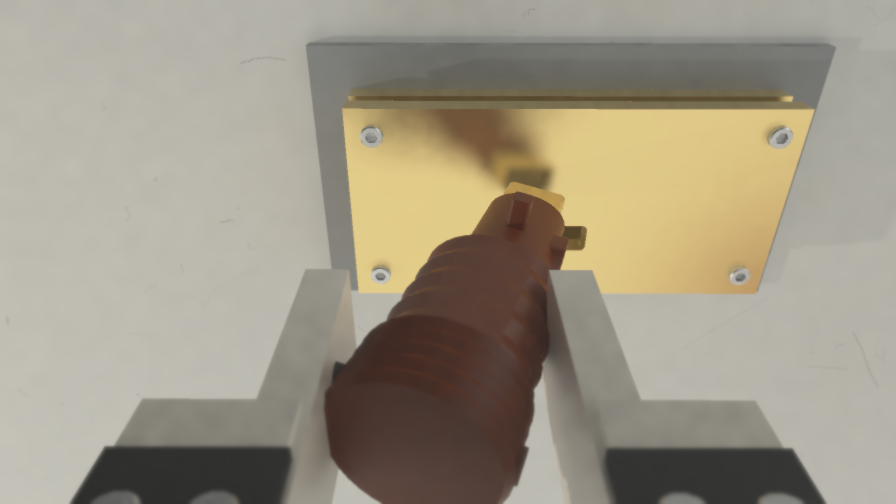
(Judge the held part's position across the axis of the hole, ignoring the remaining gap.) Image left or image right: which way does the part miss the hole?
Image left
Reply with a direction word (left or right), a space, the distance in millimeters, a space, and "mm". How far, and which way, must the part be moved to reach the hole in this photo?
right 2.4 mm
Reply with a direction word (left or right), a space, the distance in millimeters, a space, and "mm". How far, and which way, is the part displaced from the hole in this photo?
left 2.4 mm
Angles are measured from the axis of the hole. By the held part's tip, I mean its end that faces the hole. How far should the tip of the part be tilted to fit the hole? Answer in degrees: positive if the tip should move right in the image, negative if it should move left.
-17°
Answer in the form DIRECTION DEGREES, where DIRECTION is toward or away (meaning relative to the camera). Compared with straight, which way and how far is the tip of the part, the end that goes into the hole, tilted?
away 7
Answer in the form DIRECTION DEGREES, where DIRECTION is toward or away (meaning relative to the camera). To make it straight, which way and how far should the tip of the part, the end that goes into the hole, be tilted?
toward 7
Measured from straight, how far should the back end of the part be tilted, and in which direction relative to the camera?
7°, away from the camera
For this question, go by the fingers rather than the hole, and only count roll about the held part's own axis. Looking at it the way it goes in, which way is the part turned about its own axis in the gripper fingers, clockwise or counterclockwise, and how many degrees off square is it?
8° clockwise
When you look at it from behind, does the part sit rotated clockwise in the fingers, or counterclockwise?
clockwise
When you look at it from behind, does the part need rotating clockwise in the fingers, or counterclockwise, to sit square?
counterclockwise
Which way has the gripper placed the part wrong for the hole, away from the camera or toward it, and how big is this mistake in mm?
Toward the camera, 13.4 mm.
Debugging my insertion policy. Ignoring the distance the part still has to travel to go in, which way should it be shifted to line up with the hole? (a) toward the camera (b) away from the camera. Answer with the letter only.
b
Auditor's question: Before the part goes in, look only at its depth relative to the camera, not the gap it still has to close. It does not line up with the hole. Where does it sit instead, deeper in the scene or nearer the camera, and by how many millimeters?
Nearer the camera, 13.4 mm
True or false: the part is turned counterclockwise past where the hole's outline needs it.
False
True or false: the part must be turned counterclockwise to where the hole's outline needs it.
True
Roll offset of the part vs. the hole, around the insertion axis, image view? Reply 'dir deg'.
cw 8
